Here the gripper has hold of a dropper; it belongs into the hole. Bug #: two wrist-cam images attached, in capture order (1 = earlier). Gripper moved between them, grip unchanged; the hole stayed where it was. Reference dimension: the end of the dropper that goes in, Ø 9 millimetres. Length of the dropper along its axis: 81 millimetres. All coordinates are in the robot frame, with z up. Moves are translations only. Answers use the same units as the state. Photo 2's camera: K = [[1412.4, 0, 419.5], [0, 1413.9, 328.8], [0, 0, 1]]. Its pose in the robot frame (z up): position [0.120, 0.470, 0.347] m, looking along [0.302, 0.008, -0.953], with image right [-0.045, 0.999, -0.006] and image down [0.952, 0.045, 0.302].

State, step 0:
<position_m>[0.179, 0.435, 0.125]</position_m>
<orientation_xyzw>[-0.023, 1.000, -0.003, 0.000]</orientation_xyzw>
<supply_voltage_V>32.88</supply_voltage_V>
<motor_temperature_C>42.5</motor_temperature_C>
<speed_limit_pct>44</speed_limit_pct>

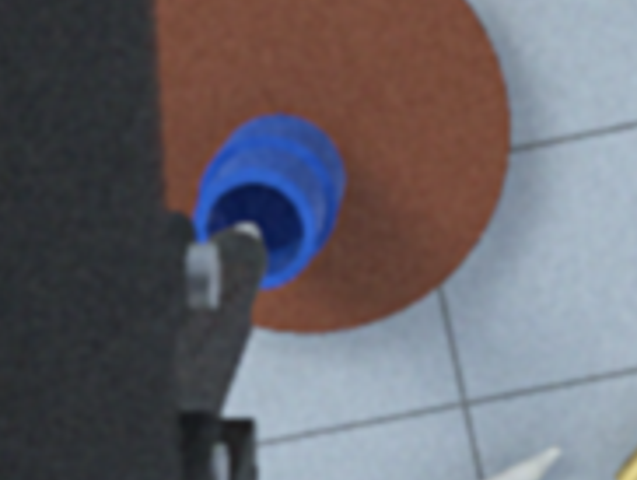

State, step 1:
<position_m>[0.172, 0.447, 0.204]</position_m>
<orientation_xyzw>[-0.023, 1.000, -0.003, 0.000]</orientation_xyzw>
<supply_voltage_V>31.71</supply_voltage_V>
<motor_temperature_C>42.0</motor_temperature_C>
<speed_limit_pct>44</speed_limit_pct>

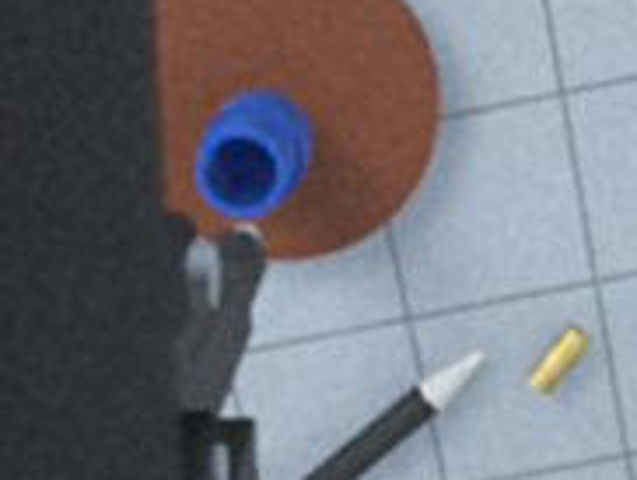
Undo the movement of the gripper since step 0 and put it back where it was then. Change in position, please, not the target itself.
[0.007, -0.012, -0.079]
